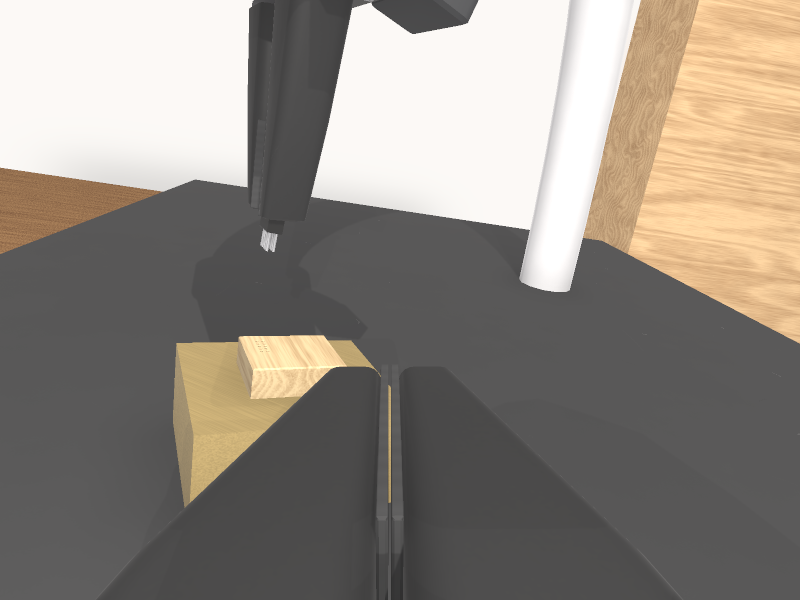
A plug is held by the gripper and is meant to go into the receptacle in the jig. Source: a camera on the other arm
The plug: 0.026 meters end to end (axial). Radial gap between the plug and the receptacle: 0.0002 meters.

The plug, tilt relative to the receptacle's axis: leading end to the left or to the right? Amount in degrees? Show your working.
Leading end at [267, 248]
10 mm back along its center line: [271, 223]
If it were straight, that would be at [269, 223]
The difference has a component of 2.3 px to the right
At about 2.62 px/mm, that's 2.3 / 2.62 = 0.9 mm
Its rear end leans asin(0.9 / 10) = 5° that way, so its leading end points to the left
Answer: 5° left
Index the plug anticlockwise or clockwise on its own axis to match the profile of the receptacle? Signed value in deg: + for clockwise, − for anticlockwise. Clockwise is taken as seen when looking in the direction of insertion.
0
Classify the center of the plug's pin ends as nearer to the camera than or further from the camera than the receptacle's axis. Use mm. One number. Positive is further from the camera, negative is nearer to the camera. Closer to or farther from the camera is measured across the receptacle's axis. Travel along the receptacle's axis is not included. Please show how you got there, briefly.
Leading end at [267, 248], receptacle at [262, 346]
Gap along the axis ≈ 42.2 mm
Pushed straight in, it lands at [258, 346]
Its miss has a component of 0.4 px nearer to the camera
Scale that way ≈ 0.94 px/mm
Offset = 0.4 / 0.94 = 0.4 mm
Answer: -0.4
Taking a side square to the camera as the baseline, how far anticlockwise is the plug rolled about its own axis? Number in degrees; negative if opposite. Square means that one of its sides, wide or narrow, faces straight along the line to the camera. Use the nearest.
14
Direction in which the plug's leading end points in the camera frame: [-0.23, 0.95, 0.22]
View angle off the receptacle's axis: 67°
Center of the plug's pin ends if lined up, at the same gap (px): [271, 248]
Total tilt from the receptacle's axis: 6°
